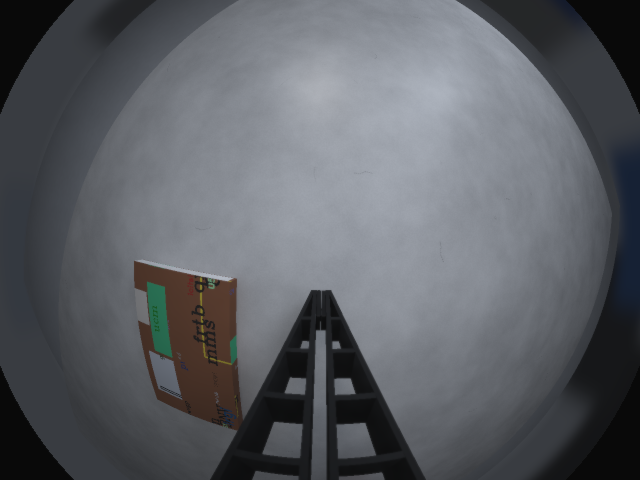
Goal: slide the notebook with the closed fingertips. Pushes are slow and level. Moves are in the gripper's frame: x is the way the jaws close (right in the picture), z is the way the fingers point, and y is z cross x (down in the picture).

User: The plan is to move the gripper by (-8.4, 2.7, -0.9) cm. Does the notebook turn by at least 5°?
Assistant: Yes
